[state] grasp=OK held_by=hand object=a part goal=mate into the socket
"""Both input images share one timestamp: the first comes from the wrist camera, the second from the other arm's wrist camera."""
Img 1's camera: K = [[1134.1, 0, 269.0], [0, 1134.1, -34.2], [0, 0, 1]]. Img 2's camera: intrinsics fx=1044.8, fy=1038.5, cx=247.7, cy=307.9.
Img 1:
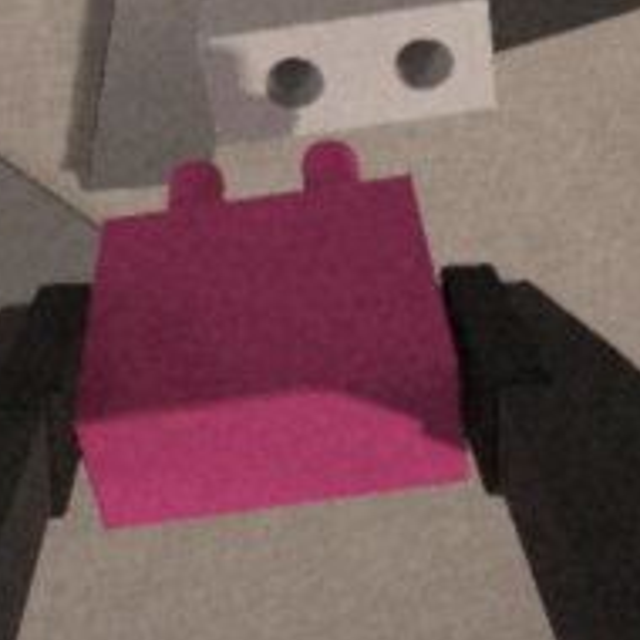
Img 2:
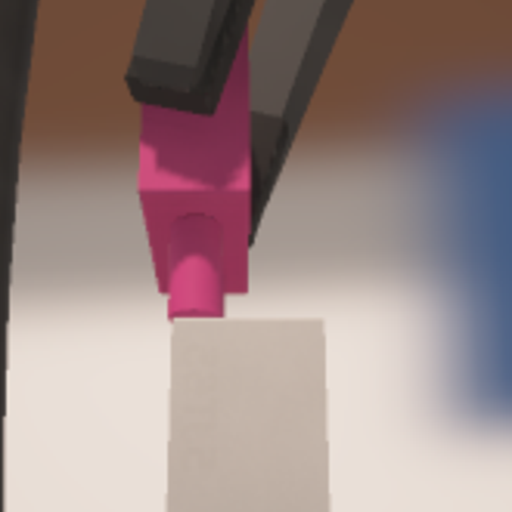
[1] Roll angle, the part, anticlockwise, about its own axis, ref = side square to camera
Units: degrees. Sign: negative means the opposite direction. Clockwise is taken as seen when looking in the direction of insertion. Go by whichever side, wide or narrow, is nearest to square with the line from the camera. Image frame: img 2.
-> -3
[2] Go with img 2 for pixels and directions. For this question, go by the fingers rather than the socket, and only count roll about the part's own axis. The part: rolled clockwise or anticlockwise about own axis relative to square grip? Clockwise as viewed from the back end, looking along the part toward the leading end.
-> anticlockwise
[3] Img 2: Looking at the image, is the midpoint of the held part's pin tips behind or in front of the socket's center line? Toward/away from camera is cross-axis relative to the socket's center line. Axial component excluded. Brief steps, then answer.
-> Img 2: leading end at (197, 344), socket at (246, 368)
Img 1: leading end at (262, 169), socket at (358, 74)
Let g be the gap along the axis, d the offset away from img 2's camera, and s the offset to the right in img 2
s ≈ -6.3 mm
In img 2 it looks 3.2 mm out along the axis: 0.95 g - 0.32 d - 0.01 s = 3.2
In img 1 it looks -13.6 mm across the axis (right is positive): -1.0 d + 0.01 s = -13.6
Solving: g = 7.9 mm, d = 13.5 mm
=> behind
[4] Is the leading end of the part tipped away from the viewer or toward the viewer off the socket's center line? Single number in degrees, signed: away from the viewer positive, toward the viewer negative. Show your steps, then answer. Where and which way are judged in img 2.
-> Leading end at (197, 344)
30 mm back along its center line: (200, 150)
If it were straight, that would be at (201, 151)
The difference has a component of 0.8 px toward the viewer
At about 3.53 px/mm, that's 0.8 / 3.53 = 0.2 mm
Its back end leans asin(0.2 / 30) = 0° that way
=> 0
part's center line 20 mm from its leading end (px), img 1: (267, 280)
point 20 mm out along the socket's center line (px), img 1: (375, 167)
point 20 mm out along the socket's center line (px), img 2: (247, 219)
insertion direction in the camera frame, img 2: [0.00, 0.93, -0.37]
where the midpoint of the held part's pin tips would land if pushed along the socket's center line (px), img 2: (196, 400)
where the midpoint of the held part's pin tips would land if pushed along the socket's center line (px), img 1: (261, 133)
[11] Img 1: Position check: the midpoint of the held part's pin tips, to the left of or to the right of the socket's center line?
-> left
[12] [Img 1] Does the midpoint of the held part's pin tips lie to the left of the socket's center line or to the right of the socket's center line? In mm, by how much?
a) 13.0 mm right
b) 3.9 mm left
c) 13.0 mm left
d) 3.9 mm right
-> c
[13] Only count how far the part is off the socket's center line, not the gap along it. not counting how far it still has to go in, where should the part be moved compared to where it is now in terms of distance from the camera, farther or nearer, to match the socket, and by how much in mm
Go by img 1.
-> nearer, 7.3 mm
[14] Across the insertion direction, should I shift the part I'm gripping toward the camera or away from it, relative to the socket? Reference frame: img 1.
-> I should shift it toward the camera.
